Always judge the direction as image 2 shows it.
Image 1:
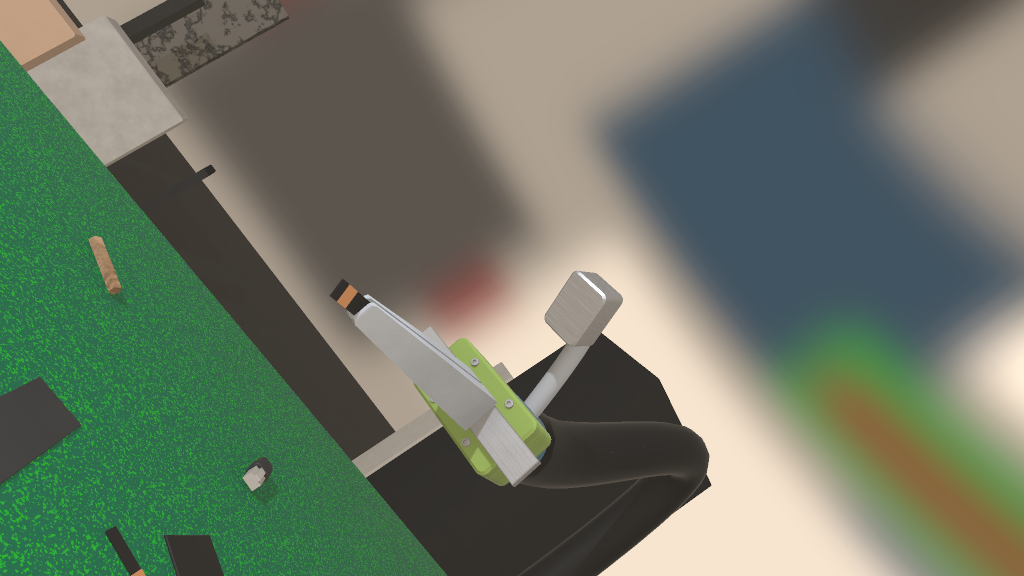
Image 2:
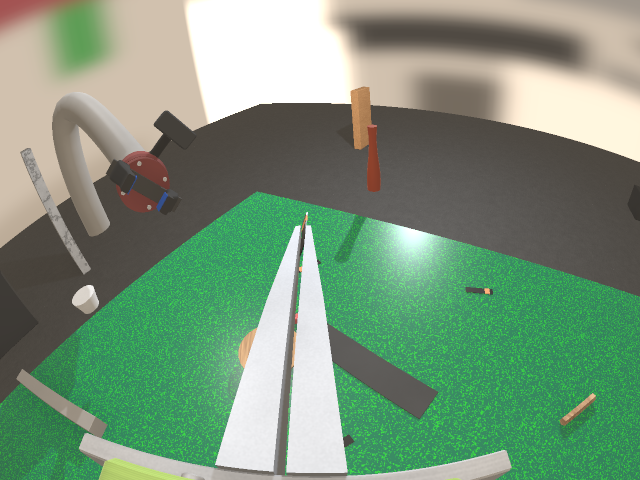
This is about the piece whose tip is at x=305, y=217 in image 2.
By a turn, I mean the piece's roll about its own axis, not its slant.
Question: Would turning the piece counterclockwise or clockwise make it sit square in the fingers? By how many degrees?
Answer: counterclockwise, 18°
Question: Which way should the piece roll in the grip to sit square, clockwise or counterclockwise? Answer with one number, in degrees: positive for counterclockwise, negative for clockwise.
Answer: 18
